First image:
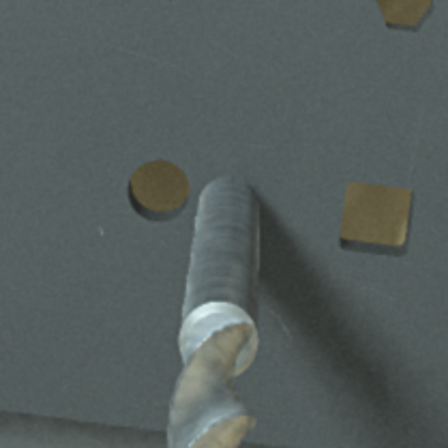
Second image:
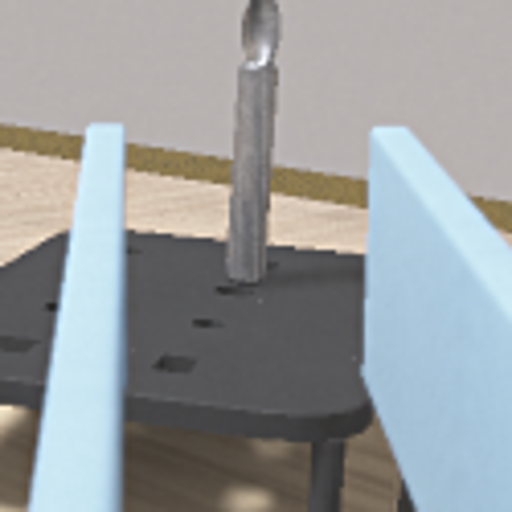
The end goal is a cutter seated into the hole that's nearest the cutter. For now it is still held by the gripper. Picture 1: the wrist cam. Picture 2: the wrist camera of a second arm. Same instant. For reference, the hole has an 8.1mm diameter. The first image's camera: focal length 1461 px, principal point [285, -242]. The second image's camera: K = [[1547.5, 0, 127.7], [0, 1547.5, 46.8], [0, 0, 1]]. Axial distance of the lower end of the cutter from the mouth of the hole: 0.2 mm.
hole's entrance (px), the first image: [158, 191]
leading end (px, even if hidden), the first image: [229, 204]
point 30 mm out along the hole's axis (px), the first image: [136, 276]
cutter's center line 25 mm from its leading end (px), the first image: [223, 275]
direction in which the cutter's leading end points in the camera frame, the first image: [-0.01, -0.01, 1.00]
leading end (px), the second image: [244, 281]
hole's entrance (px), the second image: [234, 291]
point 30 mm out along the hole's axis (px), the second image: [244, 138]
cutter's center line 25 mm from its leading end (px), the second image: [252, 157]
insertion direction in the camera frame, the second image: [-0.06, 1.00, 0.06]
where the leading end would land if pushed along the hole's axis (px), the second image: [244, 282]
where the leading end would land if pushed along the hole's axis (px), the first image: [229, 204]
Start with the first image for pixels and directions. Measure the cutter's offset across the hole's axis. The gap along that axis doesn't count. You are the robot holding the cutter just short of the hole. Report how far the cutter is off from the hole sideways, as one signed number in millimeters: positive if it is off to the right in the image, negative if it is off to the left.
+9.3 mm
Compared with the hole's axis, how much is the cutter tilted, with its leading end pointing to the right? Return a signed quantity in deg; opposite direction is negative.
-0.4
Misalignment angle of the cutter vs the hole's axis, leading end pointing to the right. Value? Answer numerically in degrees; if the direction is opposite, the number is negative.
-0.4
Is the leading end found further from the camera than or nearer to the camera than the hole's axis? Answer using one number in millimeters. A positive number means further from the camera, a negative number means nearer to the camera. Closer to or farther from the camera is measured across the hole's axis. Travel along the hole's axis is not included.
0.1
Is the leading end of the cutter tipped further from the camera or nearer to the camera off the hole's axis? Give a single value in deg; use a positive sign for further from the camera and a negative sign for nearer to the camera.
0.1
